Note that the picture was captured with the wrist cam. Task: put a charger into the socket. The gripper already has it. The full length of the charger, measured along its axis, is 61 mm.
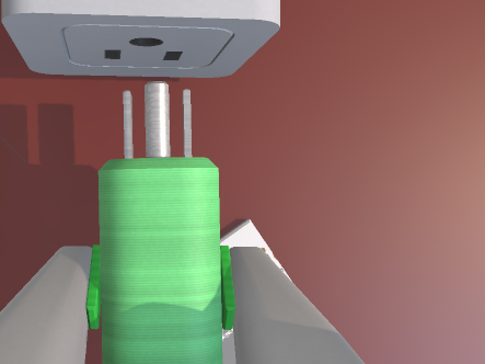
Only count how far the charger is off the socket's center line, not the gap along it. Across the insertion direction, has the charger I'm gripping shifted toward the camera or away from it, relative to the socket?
It has shifted away from the camera.

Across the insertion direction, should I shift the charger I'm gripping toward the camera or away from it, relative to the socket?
I should shift it toward the camera.

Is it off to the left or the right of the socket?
right
